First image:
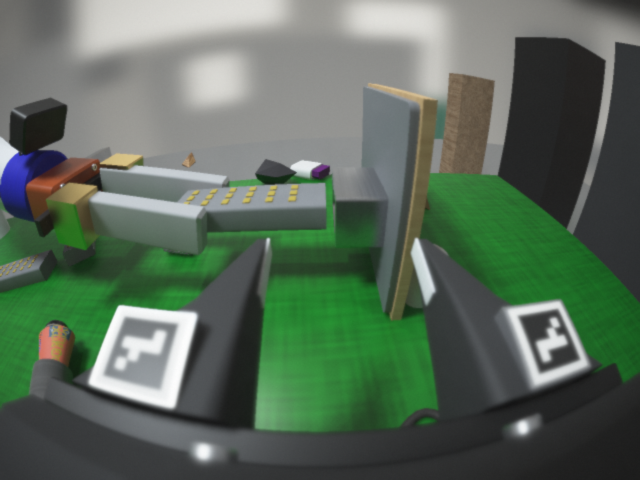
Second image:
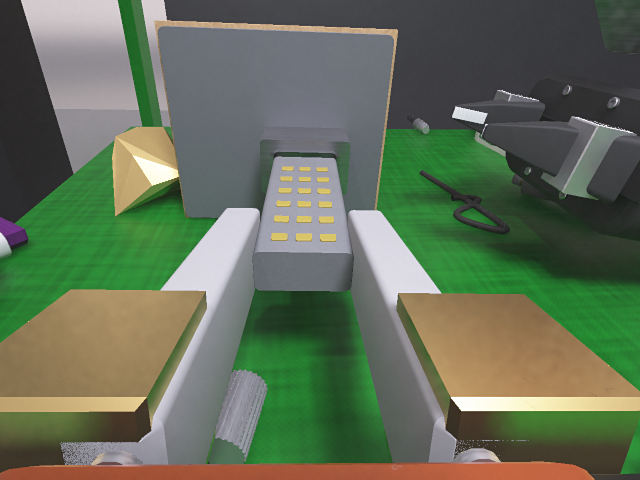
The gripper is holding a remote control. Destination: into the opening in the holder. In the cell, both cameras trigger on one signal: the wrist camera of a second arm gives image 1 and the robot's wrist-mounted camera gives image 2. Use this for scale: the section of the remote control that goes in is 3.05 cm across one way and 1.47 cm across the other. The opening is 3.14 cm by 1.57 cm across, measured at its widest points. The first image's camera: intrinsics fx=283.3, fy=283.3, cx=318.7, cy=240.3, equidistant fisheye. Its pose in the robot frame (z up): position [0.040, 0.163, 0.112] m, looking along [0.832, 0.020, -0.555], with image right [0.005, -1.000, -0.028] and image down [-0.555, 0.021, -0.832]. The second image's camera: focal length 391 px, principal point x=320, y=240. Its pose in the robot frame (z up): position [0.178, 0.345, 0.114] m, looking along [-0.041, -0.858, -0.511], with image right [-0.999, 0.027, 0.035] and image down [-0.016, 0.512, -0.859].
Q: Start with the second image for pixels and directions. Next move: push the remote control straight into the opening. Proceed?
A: Yes. It's lined up and straight, so slide it straight in.
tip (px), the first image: x=325, y=204
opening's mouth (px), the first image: x=333, y=204
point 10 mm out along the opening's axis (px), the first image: x=315, y=205
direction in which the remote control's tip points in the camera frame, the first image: [1.00, -0.02, -0.02]
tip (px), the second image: x=304, y=171
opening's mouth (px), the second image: x=304, y=168
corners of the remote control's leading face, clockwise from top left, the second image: x=273, y=156, x=336, y=158, x=334, y=186, x=274, y=184
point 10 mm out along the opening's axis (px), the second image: x=304, y=176
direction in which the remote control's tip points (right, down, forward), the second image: [-0.03, -0.51, 0.86]
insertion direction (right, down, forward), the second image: [-0.03, -0.51, 0.86]
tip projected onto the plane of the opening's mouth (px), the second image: x=304, y=168
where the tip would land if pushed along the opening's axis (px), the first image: x=333, y=204
